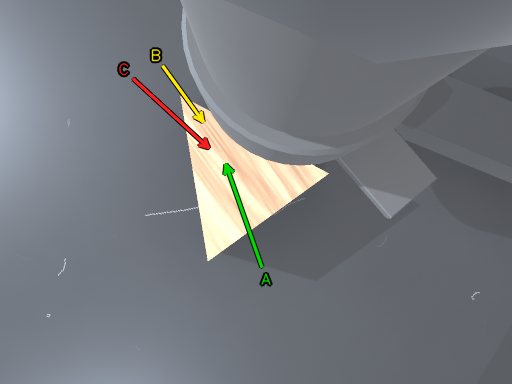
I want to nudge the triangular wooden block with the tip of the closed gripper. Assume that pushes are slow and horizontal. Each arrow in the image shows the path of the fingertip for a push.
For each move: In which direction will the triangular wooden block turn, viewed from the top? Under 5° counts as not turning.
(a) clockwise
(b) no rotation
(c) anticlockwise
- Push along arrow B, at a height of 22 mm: b
